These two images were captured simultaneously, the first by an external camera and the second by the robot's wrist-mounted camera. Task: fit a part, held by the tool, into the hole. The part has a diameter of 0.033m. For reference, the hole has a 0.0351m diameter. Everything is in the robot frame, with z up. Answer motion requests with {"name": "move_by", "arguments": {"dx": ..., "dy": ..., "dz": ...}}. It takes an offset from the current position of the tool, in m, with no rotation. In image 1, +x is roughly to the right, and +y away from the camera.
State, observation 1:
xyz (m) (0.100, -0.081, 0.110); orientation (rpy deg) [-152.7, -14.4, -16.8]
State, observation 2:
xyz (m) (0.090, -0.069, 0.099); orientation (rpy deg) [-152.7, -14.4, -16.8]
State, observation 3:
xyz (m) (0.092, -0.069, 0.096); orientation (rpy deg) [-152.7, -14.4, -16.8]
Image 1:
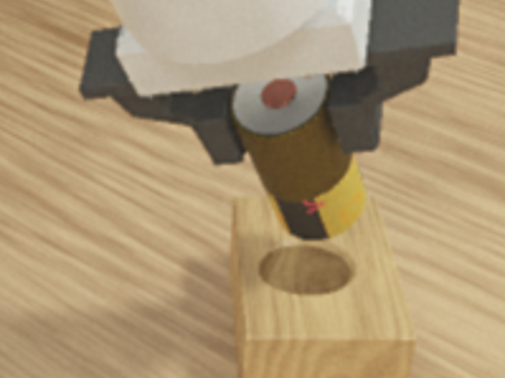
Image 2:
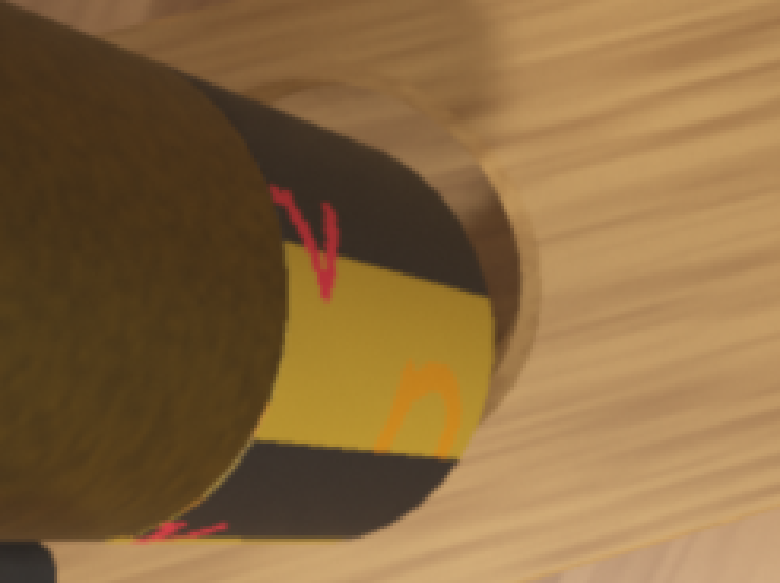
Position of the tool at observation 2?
(0.090, -0.069, 0.099)
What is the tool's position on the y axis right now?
-0.069 m
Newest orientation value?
[-152.7, -14.4, -16.8]
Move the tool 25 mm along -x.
{"name": "move_by", "arguments": {"dx": -0.025, "dy": 0.000, "dz": 0.000}}
